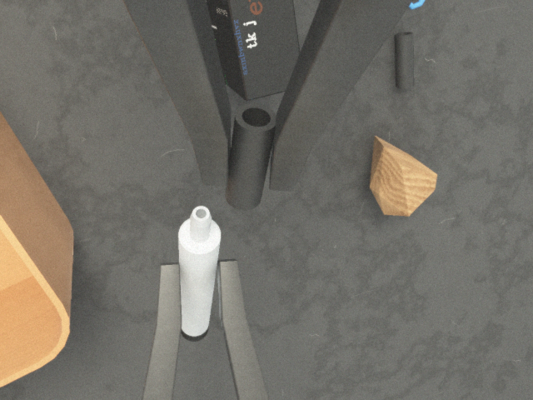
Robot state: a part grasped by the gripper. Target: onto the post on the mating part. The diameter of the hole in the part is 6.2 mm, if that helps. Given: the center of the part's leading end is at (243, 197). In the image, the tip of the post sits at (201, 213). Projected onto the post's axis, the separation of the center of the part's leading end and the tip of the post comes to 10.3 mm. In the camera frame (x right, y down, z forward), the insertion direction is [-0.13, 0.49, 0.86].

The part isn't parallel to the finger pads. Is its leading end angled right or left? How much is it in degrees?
Left, 4°
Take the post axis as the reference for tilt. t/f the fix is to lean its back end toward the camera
true
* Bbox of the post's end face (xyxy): [192, 206, 209, 221]
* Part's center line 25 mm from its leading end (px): (255, 121)
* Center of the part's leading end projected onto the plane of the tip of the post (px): (239, 216)
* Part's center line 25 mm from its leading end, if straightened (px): (254, 138)
